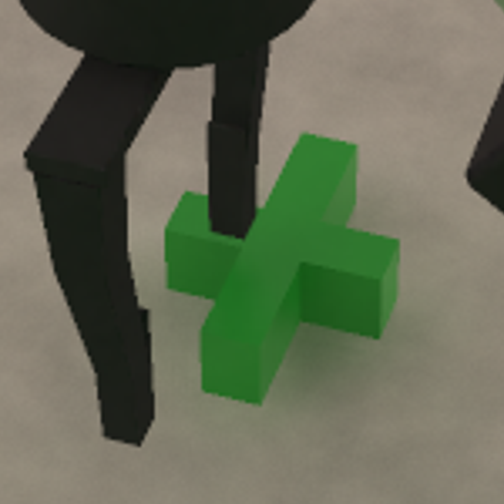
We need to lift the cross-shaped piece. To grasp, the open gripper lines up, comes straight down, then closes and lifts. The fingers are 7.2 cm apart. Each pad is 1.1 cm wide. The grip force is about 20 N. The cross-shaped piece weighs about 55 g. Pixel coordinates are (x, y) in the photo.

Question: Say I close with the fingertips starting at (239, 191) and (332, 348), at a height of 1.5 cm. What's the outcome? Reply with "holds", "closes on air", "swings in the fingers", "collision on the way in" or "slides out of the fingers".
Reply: holds
